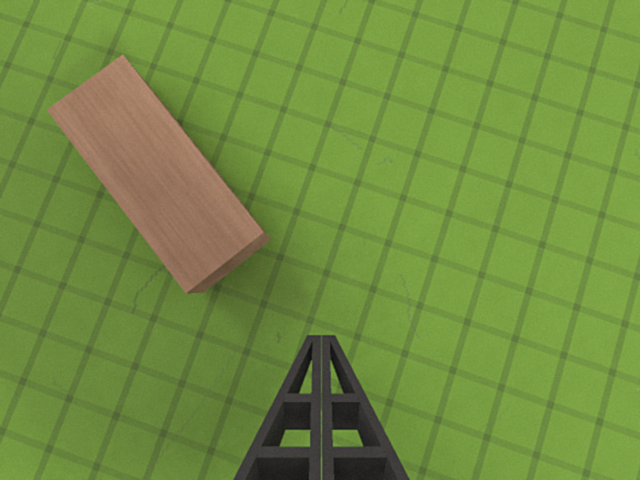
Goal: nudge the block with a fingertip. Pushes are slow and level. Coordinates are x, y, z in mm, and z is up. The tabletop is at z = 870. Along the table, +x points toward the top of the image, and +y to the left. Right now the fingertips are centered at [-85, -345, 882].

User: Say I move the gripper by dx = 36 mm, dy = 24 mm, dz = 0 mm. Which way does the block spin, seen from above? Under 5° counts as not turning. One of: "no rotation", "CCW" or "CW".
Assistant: CCW

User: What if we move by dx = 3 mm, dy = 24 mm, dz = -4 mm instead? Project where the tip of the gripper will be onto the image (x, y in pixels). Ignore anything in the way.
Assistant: [237, 328]

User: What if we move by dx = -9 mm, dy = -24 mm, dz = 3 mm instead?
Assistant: [413, 377]
